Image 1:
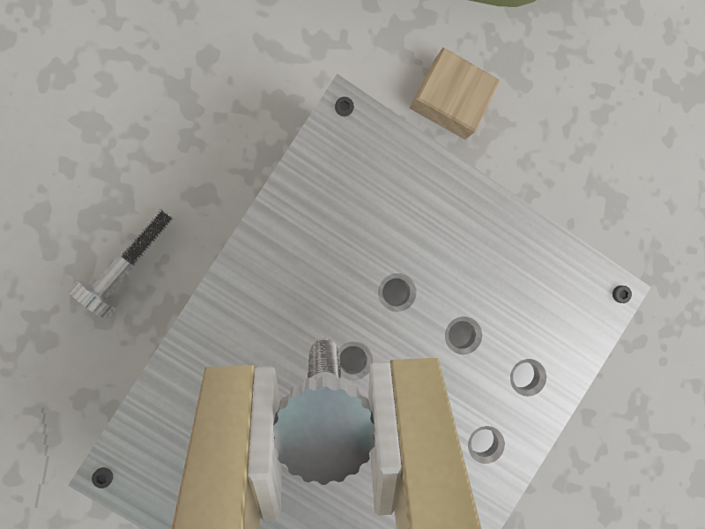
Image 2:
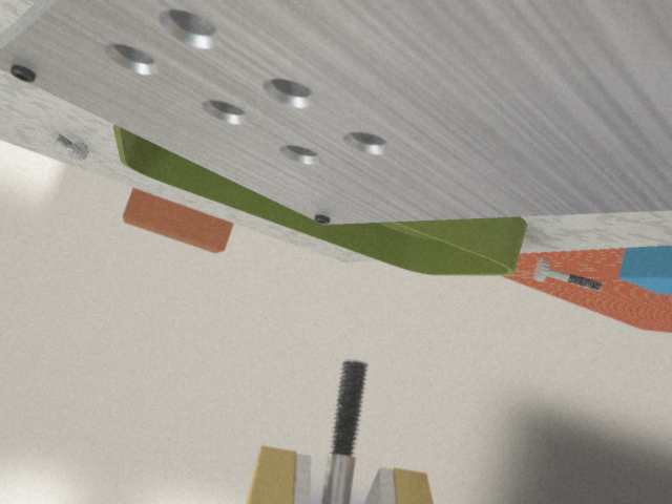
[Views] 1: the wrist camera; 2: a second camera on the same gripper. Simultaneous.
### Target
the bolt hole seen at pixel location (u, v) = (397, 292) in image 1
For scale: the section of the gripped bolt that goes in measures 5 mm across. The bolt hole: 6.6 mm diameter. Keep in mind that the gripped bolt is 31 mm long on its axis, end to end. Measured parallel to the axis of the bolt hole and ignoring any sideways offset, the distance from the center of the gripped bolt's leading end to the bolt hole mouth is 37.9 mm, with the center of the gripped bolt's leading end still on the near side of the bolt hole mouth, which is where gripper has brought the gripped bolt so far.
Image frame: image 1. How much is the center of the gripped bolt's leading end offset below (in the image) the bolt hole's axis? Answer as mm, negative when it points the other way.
7
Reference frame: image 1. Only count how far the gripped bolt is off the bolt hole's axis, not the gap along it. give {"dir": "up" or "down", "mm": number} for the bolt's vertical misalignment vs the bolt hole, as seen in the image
{"dir": "down", "mm": 7}
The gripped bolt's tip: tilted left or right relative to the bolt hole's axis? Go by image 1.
Right
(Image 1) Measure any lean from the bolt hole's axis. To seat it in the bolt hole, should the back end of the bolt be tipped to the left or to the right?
right
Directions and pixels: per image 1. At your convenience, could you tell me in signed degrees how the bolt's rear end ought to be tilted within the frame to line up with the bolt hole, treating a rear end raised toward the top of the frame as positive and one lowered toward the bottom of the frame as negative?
+8°
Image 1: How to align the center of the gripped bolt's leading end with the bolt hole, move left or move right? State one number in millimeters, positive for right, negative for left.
19
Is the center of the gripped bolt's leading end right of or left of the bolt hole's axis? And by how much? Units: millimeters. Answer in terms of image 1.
Left, 19 mm
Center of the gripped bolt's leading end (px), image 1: (324, 352)
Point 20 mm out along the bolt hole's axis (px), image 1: (414, 298)
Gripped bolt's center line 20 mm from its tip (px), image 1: (324, 398)
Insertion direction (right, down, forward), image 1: [-0.10, -0.02, 1.00]
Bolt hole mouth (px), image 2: (301, 155)
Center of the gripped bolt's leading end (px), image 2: (355, 362)
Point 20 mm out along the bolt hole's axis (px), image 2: (276, 248)
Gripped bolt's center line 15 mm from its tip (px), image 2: (343, 447)
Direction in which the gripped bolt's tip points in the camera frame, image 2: [0.15, -0.93, 0.34]
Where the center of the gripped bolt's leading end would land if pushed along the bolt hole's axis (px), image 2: (398, 170)
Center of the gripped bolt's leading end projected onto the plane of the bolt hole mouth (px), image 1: (316, 325)
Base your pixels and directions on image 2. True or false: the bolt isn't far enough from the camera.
True
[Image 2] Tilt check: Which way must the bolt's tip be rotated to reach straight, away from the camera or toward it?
The tip must be rotated 8° toward the camera.
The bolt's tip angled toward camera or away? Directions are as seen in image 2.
away
